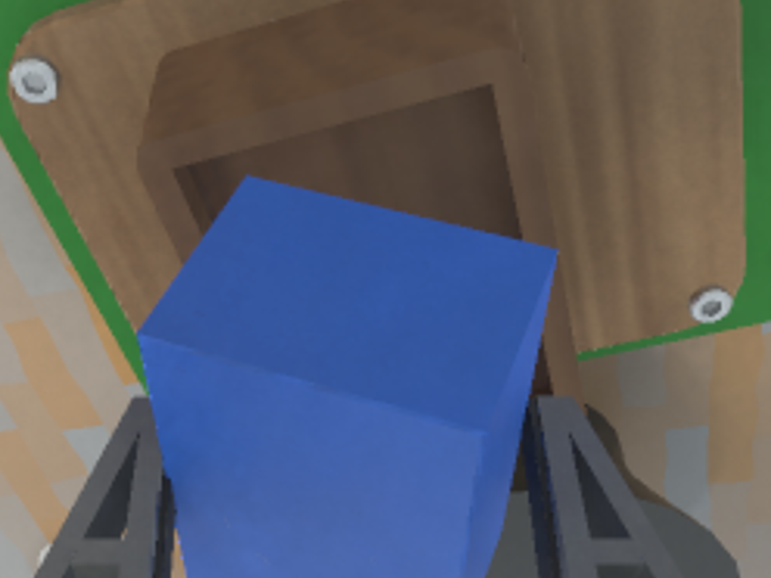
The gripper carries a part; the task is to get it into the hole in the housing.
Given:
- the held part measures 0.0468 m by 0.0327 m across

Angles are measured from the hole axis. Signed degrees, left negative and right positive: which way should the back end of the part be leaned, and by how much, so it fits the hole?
+21°
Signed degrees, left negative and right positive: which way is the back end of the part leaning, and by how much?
-21°
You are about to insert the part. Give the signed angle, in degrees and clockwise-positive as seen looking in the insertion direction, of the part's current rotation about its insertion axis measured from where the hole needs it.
+17°
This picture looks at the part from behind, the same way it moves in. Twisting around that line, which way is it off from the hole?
Clockwise.
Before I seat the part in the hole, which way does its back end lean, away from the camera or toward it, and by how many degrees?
Away from the camera, by 3 degrees.
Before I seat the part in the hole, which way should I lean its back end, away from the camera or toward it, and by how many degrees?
Toward the camera, by 3 degrees.
